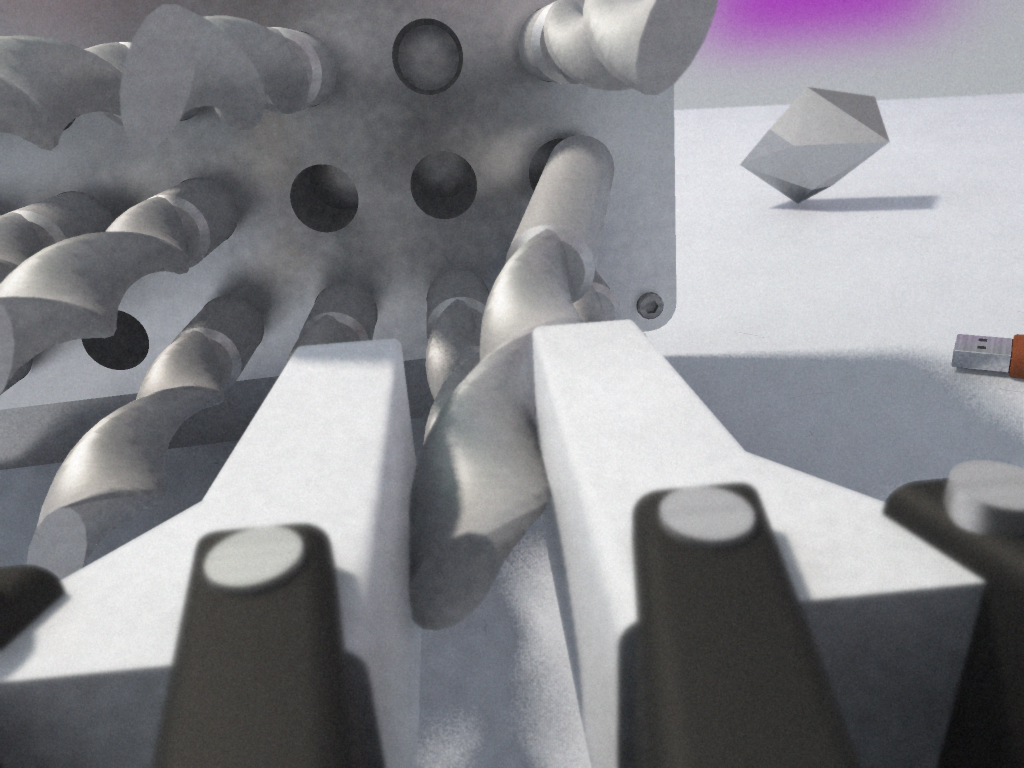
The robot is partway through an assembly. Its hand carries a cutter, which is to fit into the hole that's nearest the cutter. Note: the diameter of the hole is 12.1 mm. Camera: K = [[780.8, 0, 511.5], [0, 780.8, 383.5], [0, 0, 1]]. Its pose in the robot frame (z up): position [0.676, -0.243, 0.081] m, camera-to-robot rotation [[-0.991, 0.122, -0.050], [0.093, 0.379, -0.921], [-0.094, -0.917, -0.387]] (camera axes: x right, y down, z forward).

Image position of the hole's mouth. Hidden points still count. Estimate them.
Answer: (561, 172)

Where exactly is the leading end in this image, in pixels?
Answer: (581, 166)

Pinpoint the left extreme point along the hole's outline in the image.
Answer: (528, 173)

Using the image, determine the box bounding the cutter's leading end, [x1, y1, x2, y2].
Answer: [554, 140, 607, 192]

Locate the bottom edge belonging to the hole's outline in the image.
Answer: (560, 206)

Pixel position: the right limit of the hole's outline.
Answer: (594, 172)

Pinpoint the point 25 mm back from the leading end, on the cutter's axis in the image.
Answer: (565, 217)

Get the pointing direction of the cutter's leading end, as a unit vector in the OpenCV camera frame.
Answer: [0.17, -0.54, 0.83]

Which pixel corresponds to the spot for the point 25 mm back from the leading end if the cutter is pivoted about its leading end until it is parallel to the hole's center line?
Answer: (610, 187)

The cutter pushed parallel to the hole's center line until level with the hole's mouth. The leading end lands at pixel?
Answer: (577, 164)

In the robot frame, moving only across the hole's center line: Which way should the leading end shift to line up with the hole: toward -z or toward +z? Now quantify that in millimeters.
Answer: 1.1 mm -z

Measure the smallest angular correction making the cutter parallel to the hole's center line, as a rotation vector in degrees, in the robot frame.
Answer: [9, 0, 16]

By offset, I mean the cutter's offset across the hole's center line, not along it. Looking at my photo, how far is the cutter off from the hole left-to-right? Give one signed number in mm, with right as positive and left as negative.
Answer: +3.0 mm

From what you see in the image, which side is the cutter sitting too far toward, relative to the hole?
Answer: The right

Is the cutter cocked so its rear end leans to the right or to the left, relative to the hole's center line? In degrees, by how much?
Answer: 15° left

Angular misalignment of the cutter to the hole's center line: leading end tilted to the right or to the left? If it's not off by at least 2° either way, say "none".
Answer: right

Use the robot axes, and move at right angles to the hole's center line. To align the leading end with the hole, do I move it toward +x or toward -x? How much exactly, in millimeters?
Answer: 3.1 mm +x

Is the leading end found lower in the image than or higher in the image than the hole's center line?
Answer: higher

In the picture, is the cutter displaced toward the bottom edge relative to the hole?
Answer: No

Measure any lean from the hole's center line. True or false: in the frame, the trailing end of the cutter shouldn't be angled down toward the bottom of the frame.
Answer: True

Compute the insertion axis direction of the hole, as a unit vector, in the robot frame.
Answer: [0.00, -1.00, 0.00]

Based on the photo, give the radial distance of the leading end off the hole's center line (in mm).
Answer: 3.3
